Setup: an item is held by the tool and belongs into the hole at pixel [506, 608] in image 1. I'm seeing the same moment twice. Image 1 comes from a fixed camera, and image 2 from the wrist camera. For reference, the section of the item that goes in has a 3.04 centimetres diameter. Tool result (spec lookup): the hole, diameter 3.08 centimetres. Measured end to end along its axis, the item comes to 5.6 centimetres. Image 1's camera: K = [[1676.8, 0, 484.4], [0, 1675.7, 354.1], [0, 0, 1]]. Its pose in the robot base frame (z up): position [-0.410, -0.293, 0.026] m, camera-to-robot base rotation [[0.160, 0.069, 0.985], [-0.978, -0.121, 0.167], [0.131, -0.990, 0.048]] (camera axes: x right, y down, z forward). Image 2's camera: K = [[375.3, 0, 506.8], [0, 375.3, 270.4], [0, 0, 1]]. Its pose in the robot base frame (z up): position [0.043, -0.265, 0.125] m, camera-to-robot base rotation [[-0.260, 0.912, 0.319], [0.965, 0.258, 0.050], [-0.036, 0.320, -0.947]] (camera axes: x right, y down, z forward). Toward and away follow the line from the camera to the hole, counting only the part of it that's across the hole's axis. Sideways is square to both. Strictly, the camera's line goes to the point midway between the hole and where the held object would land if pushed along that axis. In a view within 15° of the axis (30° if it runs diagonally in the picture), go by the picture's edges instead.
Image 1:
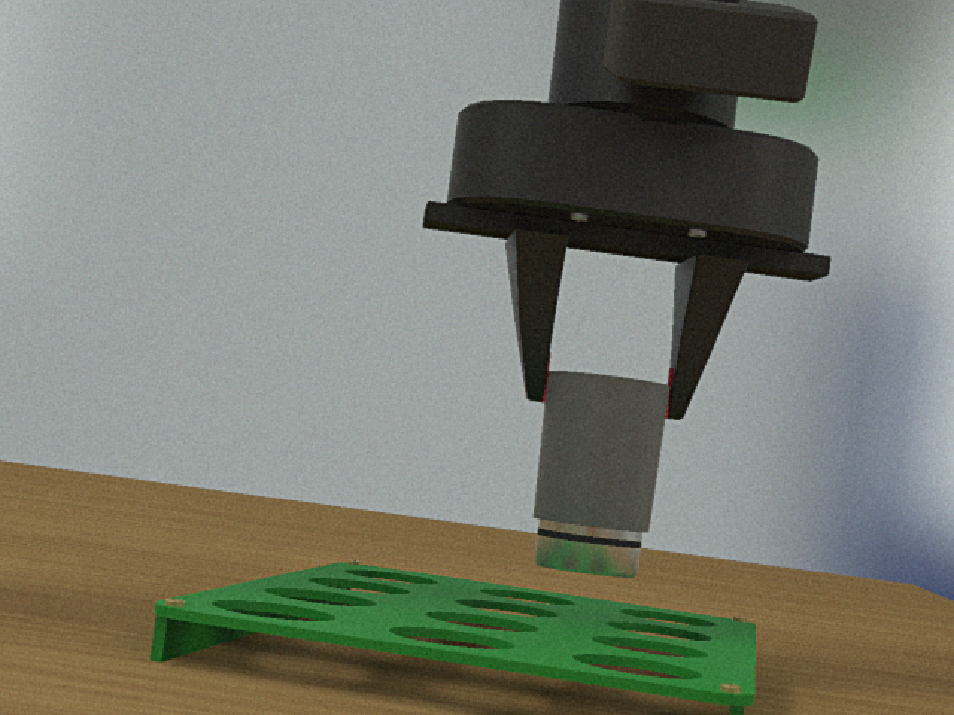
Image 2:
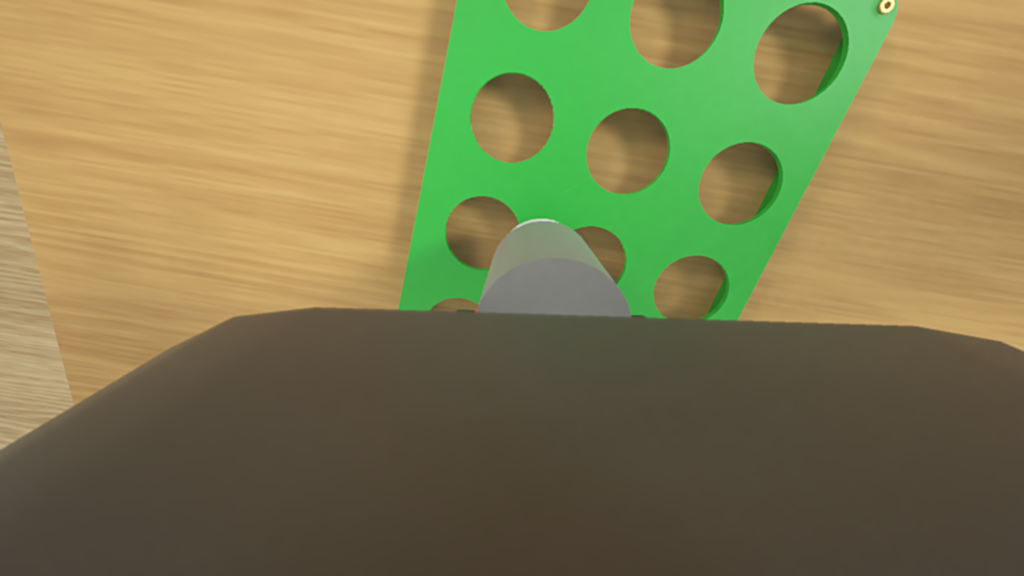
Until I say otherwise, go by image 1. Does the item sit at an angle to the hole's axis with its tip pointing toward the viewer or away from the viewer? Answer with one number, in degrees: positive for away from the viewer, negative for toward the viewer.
-1
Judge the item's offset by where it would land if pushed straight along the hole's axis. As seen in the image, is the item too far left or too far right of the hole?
Too far right
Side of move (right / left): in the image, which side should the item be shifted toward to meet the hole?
Left
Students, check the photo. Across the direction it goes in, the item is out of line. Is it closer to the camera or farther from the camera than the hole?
Closer
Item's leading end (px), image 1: (585, 570)
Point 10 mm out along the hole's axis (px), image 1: (511, 574)
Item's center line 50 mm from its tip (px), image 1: (606, 400)
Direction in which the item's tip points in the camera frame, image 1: [-0.13, 0.99, -0.06]
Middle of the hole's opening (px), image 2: (588, 263)
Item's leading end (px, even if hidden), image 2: (540, 258)
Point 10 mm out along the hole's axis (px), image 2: (592, 270)
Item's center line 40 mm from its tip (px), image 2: (547, 303)
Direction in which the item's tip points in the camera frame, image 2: [0.03, -0.33, 0.94]
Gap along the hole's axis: 1.4 cm
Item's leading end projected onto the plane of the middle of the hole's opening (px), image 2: (538, 248)
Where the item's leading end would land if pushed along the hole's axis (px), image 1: (579, 619)
